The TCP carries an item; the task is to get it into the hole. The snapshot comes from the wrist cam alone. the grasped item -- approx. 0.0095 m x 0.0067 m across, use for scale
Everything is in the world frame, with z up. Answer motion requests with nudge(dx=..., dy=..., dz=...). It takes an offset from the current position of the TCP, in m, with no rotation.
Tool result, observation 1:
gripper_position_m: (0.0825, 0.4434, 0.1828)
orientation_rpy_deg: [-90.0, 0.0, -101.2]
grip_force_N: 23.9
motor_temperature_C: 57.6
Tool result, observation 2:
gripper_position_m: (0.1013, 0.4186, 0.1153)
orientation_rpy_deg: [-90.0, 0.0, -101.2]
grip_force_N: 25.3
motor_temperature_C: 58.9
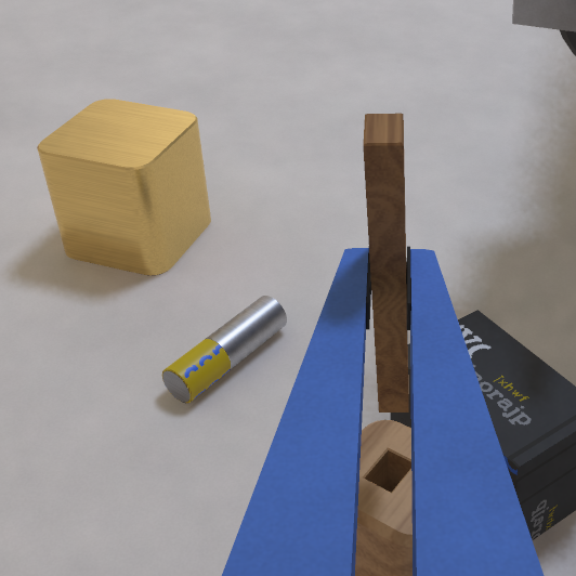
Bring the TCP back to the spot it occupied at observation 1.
nudge(dx=-0.0188, dy=0.0248, dz=0.0675)
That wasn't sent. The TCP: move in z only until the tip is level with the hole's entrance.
nudge(dx=0.0000, dy=0.0000, dz=-0.0228)
